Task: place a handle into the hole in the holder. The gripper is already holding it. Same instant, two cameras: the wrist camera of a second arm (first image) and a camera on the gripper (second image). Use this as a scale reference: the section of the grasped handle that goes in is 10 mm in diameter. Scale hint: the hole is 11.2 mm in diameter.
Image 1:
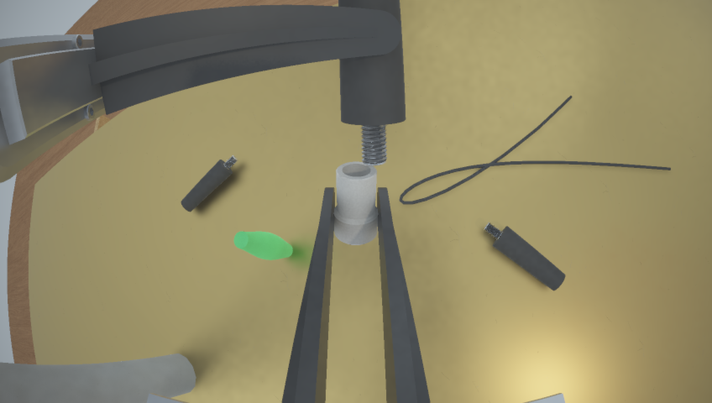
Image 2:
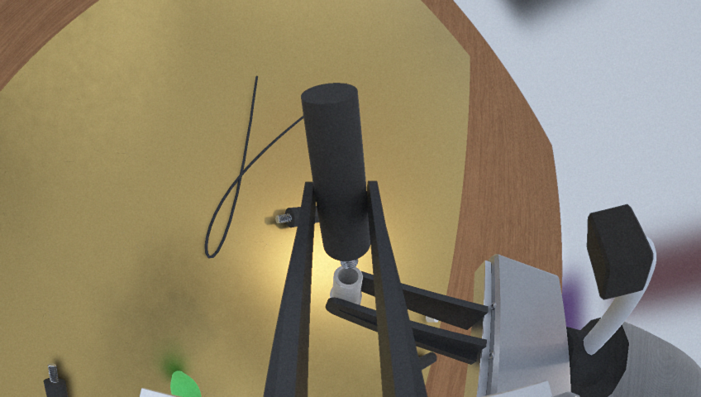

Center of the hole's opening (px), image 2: (348, 275)
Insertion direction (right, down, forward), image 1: [-0.01, 0.84, 0.54]
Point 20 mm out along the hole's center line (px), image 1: (357, 120)
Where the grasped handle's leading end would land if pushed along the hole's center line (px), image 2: (348, 265)
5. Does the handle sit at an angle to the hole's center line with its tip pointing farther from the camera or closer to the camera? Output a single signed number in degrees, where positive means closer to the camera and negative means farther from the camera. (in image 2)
-1
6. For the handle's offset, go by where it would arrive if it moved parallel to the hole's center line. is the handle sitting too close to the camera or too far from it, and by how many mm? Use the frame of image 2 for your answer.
too far from the camera, 7.2 mm
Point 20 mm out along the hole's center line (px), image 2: (350, 252)
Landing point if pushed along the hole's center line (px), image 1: (374, 168)
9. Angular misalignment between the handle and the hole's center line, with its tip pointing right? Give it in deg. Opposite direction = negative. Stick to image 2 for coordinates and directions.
8
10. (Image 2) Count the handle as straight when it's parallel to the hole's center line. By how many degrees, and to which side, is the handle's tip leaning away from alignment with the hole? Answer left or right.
8 degrees, right
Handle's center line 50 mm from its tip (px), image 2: (340, 192)
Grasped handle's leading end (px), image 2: (349, 262)
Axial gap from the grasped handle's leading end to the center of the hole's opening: 2.7 mm
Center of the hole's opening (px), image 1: (356, 170)
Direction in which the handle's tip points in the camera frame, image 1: [0.04, 0.91, 0.42]
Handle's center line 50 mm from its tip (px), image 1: (370, 30)
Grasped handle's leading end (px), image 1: (374, 161)
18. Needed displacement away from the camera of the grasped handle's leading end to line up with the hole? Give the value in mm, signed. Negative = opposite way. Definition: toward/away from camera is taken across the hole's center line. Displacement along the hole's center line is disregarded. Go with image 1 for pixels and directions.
-2.0
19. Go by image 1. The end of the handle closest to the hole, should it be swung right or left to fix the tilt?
It should be swung left.
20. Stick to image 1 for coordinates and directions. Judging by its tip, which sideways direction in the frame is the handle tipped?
Right
